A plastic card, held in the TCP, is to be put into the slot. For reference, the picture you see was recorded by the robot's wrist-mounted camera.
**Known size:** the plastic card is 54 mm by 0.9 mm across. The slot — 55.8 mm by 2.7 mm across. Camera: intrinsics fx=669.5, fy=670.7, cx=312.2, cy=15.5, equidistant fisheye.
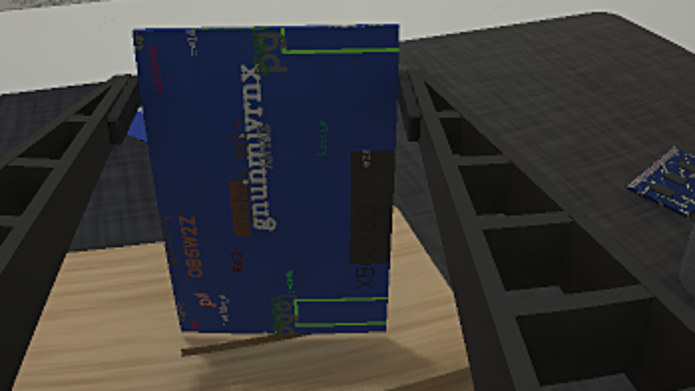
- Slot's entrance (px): (285, 335)
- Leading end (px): (282, 333)
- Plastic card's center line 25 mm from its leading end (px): (277, 263)
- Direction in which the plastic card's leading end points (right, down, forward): [0.02, 0.94, 0.34]
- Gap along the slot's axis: 2.4 mm
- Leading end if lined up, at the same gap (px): (285, 329)
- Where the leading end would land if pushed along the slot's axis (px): (283, 339)
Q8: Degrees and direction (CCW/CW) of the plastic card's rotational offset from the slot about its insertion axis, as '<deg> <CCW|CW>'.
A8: 15 CW
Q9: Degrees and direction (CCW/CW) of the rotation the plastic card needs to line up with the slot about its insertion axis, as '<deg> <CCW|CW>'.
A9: 15 CCW
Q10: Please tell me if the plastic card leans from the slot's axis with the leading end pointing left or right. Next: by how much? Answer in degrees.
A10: 0 degrees
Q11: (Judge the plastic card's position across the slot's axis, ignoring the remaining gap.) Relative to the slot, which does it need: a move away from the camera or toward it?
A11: away
